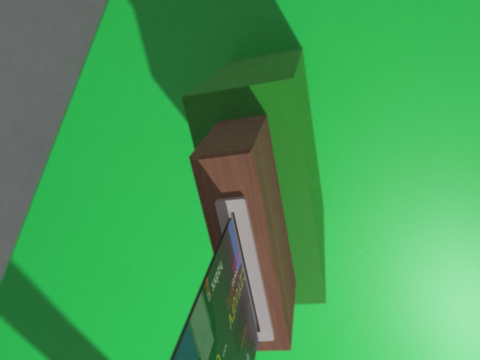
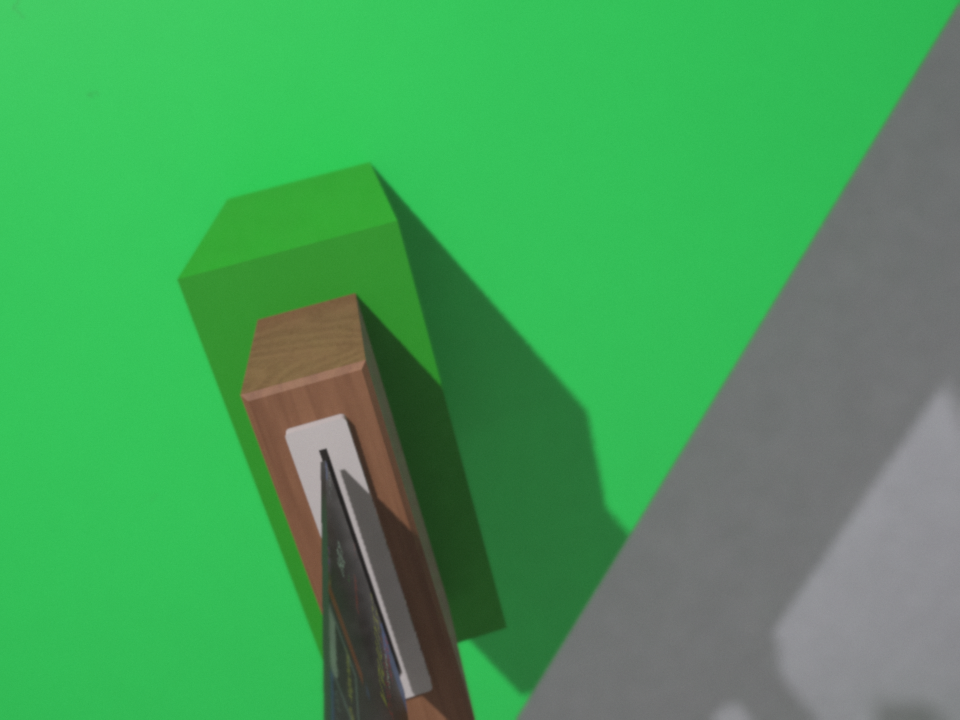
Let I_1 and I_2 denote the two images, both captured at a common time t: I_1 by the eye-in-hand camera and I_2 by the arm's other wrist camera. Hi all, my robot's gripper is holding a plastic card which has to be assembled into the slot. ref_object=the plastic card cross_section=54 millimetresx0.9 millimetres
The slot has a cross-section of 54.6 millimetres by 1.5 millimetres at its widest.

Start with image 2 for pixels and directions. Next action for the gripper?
It's lined up and straight, so guide it straight in.
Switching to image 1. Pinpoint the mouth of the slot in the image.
(246, 275)
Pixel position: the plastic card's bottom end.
(244, 281)
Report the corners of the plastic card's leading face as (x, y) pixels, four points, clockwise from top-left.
(229, 221), (232, 220), (257, 336), (255, 336)
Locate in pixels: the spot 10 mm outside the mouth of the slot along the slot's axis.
(241, 292)
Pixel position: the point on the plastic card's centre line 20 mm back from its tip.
(234, 318)
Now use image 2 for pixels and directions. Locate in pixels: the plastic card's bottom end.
(365, 583)
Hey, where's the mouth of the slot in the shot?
(364, 572)
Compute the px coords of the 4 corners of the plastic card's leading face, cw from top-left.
(322, 468), (327, 466), (402, 685), (398, 686)
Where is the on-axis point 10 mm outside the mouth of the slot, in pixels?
(367, 603)
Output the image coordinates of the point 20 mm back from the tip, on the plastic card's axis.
(371, 655)
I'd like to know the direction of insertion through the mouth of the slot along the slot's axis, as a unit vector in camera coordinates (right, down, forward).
[-0.18, -0.34, 0.92]
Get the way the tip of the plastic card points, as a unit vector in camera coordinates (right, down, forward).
[-0.18, -0.35, 0.92]
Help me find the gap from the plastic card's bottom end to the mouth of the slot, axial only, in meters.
0.0036
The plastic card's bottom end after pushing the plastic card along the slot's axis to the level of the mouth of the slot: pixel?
(364, 572)
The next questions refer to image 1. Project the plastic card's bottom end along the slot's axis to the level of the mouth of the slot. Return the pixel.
(246, 275)
